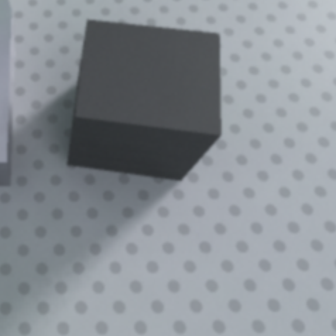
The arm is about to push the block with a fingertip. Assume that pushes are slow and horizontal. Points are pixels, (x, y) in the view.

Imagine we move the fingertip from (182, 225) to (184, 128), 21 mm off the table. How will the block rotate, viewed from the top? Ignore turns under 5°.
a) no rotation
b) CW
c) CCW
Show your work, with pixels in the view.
In the view, it goes mostly up.
The center of mass is at (136, 104). Projected to the push's height, it's at (135, 108).
The push's line passes right of the center of mass.
Pushing up, right of the center of mass, turns it counterclockwise.
Answer: c
